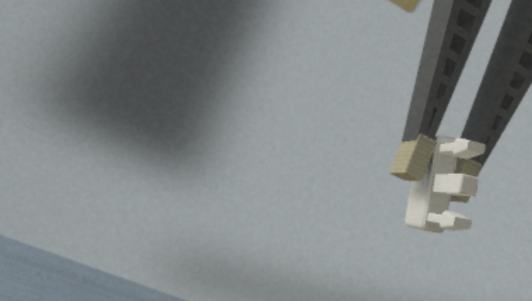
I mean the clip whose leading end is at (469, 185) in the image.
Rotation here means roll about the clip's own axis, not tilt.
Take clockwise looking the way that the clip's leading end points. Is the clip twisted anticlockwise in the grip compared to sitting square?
No
